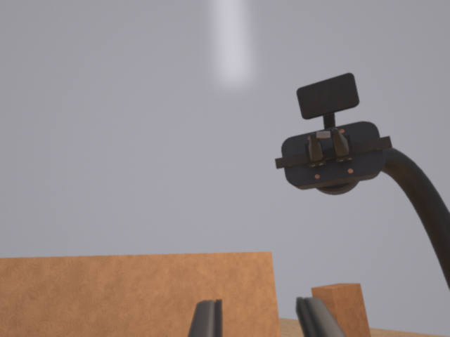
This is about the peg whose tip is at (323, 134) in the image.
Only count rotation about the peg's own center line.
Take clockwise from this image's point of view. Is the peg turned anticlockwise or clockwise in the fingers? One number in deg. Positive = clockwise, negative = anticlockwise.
+10.8
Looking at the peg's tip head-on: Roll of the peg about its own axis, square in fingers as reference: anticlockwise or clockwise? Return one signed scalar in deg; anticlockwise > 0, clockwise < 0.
-10.8
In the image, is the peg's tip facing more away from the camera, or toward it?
toward
